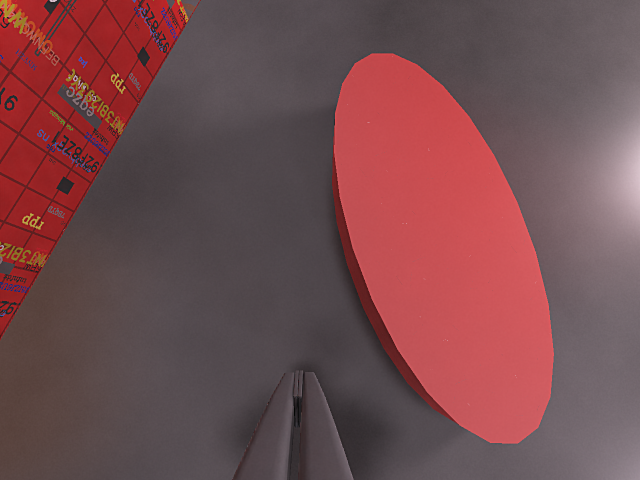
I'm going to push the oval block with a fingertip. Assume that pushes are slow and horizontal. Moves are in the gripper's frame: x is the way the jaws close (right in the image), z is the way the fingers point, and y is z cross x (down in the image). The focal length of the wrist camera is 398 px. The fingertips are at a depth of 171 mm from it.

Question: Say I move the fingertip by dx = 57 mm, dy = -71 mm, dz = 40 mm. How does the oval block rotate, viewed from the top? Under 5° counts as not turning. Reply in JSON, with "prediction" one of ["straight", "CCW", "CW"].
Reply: {"prediction": "CW"}

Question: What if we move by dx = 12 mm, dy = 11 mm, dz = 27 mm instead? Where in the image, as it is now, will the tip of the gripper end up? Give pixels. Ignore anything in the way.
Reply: (326, 370)

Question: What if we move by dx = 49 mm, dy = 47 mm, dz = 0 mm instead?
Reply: (409, 471)

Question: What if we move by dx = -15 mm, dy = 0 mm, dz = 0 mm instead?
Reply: (265, 386)
